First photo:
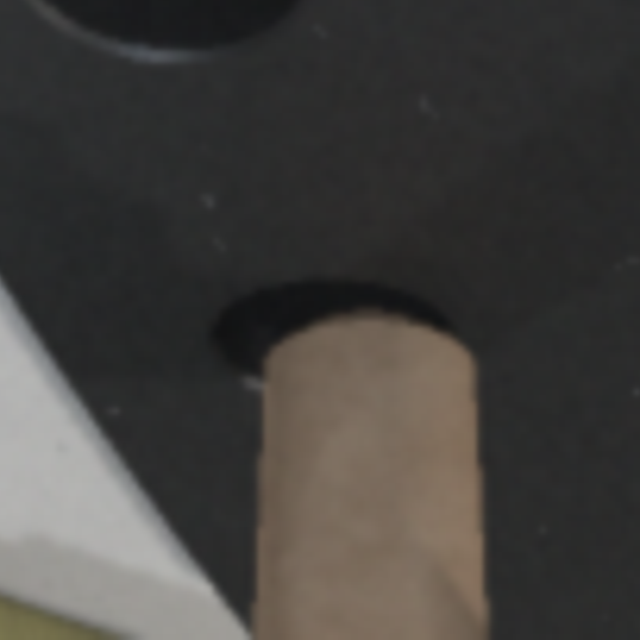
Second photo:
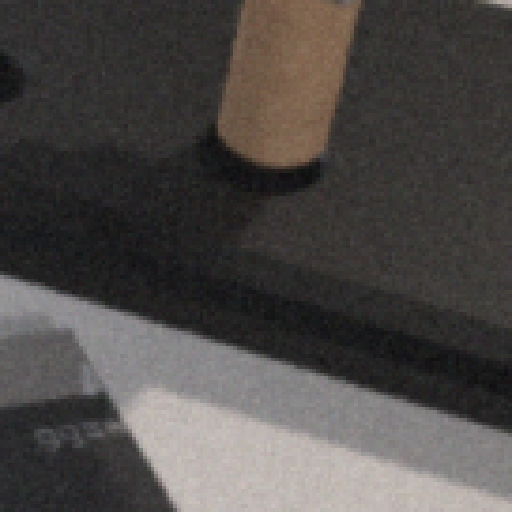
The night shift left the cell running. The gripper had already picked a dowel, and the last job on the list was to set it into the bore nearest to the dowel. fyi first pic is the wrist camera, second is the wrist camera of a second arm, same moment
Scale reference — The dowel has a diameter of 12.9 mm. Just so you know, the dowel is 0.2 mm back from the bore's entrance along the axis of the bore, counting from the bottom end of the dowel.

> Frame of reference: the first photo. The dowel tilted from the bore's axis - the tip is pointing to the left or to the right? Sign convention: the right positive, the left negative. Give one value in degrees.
0

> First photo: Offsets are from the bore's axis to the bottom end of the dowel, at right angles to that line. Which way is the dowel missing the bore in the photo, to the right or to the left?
It's missing it to the right.

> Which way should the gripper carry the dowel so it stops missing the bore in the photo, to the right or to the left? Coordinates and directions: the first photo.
It should carry it to the left.

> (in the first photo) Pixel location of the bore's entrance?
(333, 345)

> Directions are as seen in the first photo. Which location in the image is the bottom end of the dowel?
(369, 347)

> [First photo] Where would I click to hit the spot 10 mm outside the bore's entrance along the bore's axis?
(331, 477)

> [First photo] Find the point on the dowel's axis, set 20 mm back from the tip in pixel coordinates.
(370, 622)

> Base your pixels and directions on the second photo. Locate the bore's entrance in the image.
(259, 156)

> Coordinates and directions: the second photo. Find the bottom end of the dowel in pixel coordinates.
(268, 146)

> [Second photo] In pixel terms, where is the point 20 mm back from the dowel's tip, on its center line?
(300, 6)

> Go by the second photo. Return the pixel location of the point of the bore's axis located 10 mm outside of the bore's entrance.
(275, 87)

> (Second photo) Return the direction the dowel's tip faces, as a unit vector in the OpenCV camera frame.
[-0.05, 0.76, 0.64]

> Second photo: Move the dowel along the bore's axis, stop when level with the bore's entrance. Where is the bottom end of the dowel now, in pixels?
(268, 147)

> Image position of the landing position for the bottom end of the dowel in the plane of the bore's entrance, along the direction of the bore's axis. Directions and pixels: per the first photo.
(369, 345)
